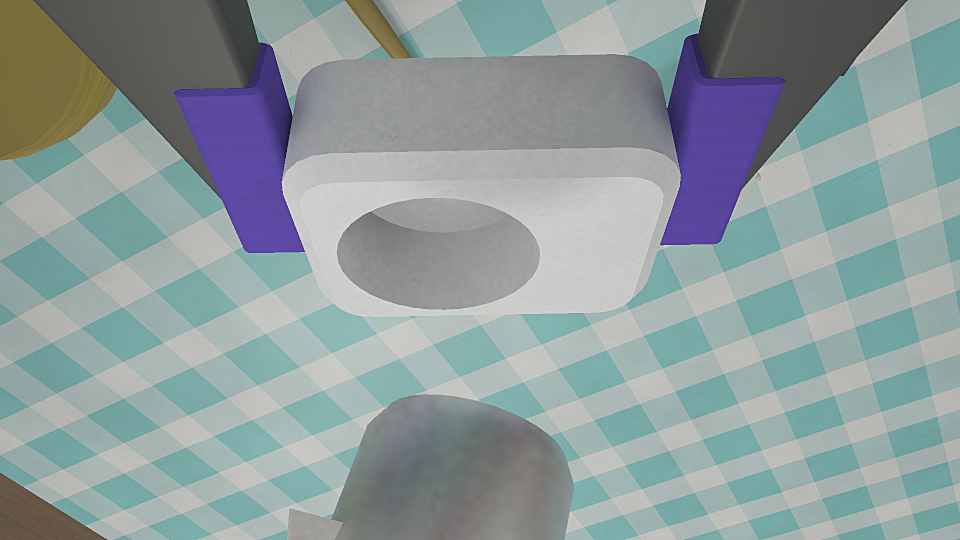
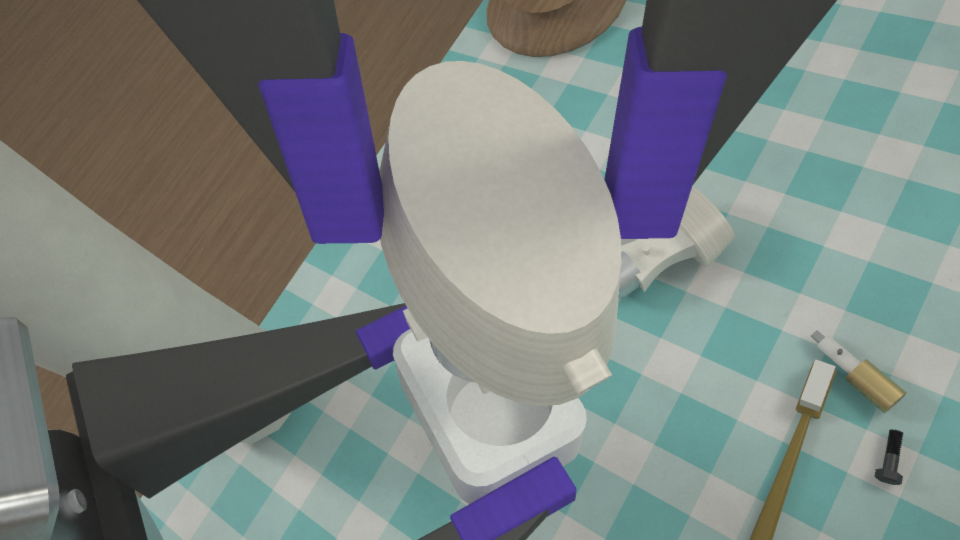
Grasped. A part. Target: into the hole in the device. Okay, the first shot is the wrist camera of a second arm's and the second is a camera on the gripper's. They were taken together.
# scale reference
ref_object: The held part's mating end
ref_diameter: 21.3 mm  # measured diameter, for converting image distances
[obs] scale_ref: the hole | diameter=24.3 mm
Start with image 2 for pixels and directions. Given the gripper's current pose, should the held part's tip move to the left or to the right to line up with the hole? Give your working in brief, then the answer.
Tip at x=481, y=333, hole at x=499, y=395
Gap along the axis ≈ 23.4 mm
Pushed straight in, it lands at x=483, y=385
Its miss has a component of 16.2 px to the left
Scale that way ≈ 4.38 px/mm
Offset = 16.2 / 4.38 = 3.7 mm
Final answer: right
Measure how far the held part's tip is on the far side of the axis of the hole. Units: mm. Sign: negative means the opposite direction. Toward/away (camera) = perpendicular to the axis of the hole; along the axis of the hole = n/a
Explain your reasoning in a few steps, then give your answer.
Image 2: tip at x=481, y=333, hole at x=499, y=395
Image 1: tip at x=473, y=442, hole at x=439, y=260
Let g be the gap along the axis, d the offset away from image 2's camera, and s the offset to the right in image 2
s ≈ -3.7 mm
In image 2 it looks 12.4 mm out along the axis: 0.43 g + 0.9 d + 0.02 s = 12.4
In image 1 it looks 18.3 mm out along the axis: 0.84 g + 0.22 d + 0.5 s = 18.3
Solving: g = 23.3 mm, d = 2.7 mm
Final answer: 2.7
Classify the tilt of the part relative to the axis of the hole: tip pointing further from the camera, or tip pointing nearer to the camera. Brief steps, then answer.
If it were straight, the part would be seen about 30° from end-on
It's seen about 15° from end-on
Its tail end leans 30 - 15 = 15° nearer to the camera, so its tip points further from the camera
Final answer: further
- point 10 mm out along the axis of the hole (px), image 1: x=437, y=334
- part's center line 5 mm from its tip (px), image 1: x=460, y=489
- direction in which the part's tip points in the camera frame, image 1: [0.25, -0.77, 0.58]
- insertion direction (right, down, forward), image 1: [-0.01, -0.84, 0.54]
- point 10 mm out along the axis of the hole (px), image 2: x=499, y=374
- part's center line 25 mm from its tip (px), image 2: x=486, y=296
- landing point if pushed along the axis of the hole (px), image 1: x=471, y=249
